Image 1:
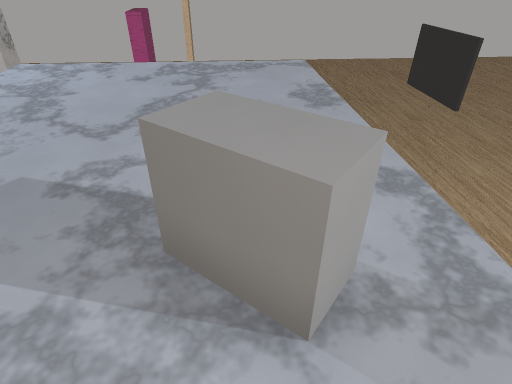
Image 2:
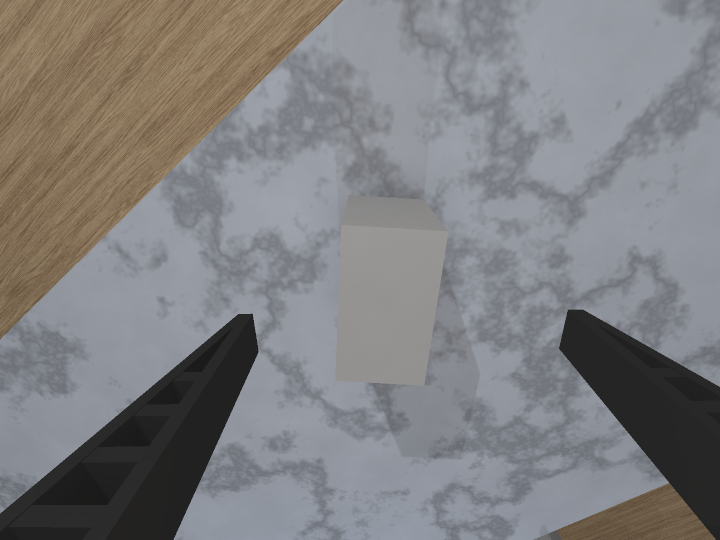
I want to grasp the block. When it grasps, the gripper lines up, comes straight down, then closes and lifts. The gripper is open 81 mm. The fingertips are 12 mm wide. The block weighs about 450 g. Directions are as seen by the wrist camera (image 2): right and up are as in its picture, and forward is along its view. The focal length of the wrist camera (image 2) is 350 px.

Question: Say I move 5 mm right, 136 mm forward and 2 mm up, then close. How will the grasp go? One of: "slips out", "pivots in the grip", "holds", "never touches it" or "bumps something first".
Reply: holds
